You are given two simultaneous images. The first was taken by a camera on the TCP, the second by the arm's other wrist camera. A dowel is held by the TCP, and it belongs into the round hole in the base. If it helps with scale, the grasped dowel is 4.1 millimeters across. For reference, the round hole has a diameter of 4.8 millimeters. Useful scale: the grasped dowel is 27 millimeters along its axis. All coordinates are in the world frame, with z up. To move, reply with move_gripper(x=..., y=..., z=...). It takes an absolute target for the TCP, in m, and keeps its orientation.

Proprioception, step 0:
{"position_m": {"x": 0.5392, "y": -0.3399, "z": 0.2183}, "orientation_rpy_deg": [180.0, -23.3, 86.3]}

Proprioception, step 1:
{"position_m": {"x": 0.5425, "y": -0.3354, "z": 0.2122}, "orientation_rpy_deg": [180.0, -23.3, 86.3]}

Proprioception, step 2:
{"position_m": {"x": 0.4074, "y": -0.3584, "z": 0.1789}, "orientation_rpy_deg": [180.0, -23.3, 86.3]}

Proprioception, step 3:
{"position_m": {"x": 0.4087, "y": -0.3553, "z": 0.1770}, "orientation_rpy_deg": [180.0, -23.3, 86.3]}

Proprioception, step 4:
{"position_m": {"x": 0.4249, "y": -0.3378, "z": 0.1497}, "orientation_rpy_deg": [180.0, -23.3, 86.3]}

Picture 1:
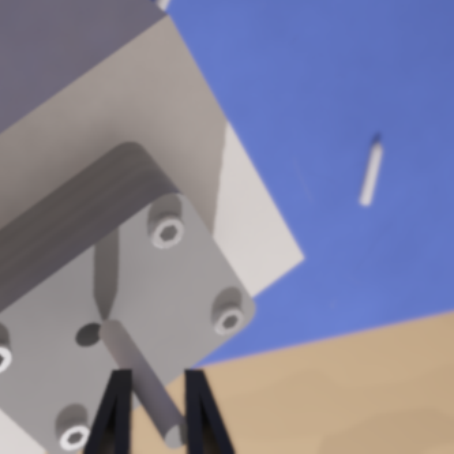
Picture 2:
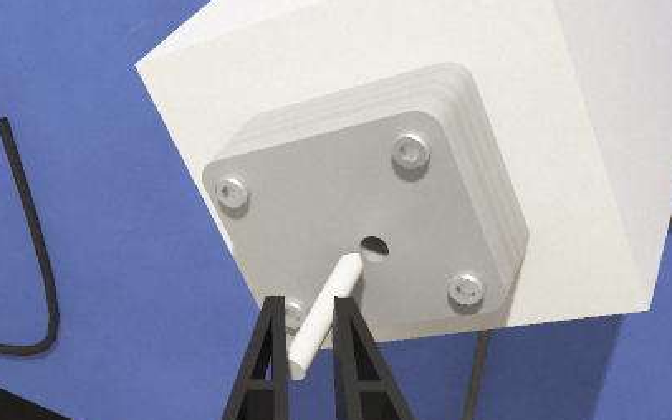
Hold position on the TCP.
move_gripper(x=0.4249, y=-0.3378, z=0.1497)
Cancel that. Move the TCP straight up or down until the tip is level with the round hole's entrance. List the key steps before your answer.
Now at {"x": 0.4249, "y": -0.3378, "z": 0.1497}
Move by {"x": 0.0000, "y": 0.0000, "z": -0.0002}
x: 0.4249 + 0.0000 = 0.4249
y: -0.3378 + 0.0000 = -0.3378
z: 0.1497 - 0.0002 = 0.1495
Answer: move_gripper(x=0.4249, y=-0.3378, z=0.1495)
